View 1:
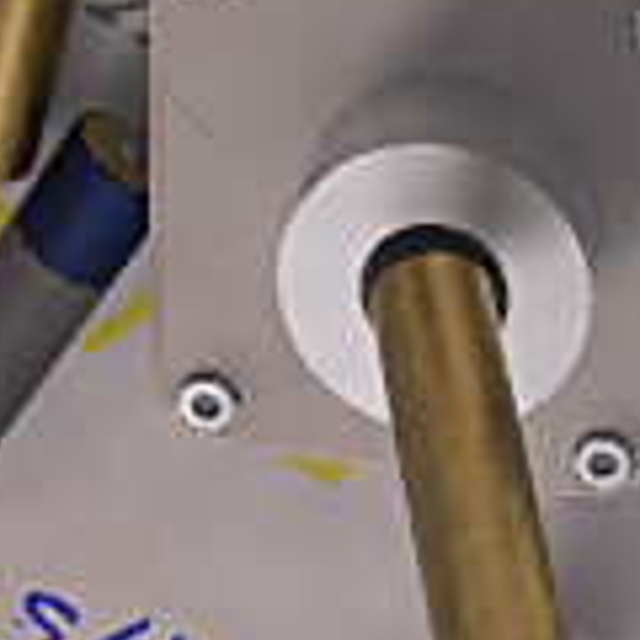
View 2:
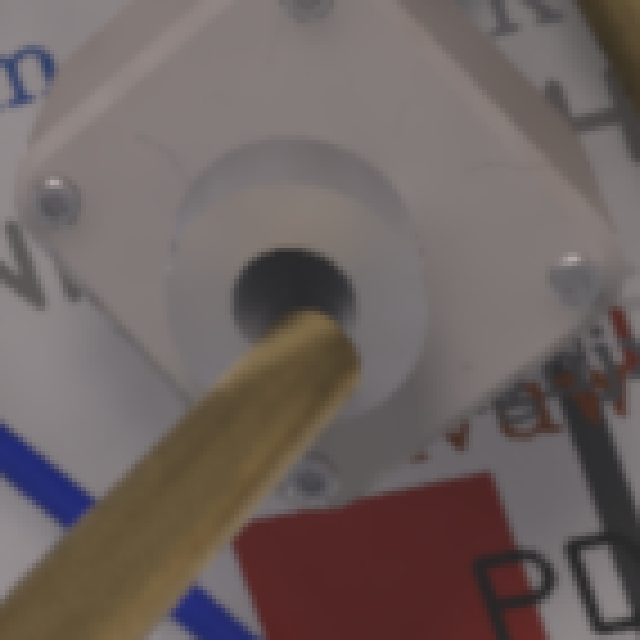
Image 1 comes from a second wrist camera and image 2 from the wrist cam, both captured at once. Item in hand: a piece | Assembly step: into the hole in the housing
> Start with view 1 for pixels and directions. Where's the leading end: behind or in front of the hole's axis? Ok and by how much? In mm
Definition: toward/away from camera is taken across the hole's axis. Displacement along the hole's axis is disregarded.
in front, 2.9 mm
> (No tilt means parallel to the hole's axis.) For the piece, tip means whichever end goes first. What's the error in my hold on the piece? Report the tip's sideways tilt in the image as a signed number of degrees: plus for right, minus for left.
-17.9°
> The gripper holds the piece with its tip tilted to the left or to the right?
The tip is tilted to the left.
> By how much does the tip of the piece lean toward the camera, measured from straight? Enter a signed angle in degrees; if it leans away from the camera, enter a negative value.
12.4°
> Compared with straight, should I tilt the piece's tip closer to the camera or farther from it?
Farther from the camera.
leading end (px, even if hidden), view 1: (429, 295)
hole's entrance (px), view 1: (434, 294)
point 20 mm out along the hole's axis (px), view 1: (400, 434)
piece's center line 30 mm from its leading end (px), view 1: (494, 612)
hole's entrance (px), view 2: (294, 305)
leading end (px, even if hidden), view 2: (315, 356)
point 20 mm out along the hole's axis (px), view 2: (292, 412)
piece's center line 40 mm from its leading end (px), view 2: (108, 582)
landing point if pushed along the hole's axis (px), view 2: (315, 329)
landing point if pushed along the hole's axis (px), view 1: (438, 259)
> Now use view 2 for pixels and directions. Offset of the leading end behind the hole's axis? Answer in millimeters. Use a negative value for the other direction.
+2.2
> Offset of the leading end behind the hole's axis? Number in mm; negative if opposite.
+2.2
